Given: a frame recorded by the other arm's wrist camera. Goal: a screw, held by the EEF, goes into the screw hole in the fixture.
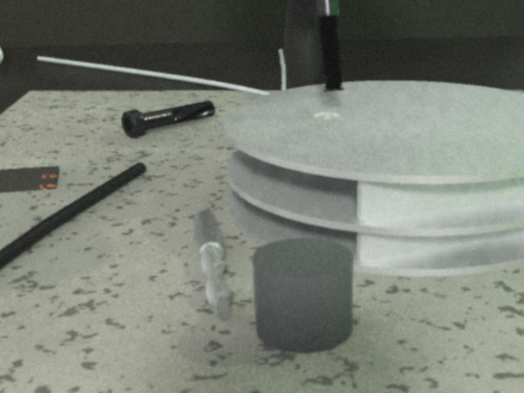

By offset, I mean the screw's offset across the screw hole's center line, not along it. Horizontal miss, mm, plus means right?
2 mm

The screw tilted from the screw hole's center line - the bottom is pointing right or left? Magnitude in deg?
right, 4°

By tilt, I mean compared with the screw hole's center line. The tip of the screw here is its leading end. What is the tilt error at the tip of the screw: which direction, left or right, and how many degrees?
Right, 4°

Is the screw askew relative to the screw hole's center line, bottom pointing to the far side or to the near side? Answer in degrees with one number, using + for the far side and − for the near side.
-11

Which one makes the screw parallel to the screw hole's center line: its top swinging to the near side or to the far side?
near side

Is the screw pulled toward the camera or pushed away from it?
pulled

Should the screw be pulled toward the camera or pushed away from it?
pushed
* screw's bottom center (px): [333, 91]
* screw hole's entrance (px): [327, 115]
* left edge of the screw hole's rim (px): [315, 115]
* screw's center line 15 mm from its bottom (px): [330, 46]
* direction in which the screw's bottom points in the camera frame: [0.07, 0.95, 0.31]
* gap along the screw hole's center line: 9 mm
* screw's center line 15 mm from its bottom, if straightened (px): [333, 46]
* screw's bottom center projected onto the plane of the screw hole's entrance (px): [334, 118]
